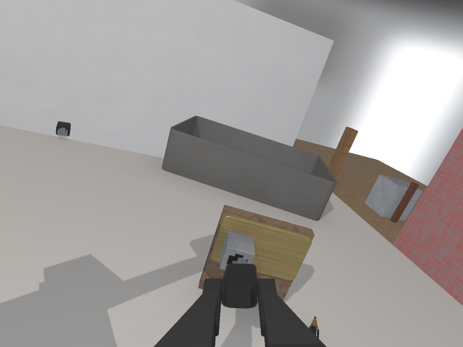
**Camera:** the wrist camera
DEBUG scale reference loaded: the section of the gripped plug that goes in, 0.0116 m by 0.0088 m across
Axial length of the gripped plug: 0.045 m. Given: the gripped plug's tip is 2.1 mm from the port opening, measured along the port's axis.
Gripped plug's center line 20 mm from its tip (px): (240, 278)
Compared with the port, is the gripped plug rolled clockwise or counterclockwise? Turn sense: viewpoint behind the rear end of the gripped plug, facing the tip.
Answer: Counterclockwise
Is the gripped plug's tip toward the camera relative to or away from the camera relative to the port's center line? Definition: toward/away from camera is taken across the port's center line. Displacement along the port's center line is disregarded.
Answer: Away
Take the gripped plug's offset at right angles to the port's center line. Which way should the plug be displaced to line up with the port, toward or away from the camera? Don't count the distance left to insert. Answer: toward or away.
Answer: toward
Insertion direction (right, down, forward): [0.02, -0.35, 0.94]
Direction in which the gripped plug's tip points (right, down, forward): [0.08, 0.01, 1.00]
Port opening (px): (237, 261)
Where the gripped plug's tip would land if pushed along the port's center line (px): (242, 264)
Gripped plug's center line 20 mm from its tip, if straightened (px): (242, 290)
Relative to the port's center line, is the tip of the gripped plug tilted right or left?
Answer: Right
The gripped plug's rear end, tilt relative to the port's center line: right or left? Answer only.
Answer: Left
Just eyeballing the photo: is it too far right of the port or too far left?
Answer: It's too far right.
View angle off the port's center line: 38.2 deg
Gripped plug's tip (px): (242, 266)
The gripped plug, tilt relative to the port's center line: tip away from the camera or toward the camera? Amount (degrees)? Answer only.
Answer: 21.0 deg away
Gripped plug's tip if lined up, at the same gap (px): (237, 264)
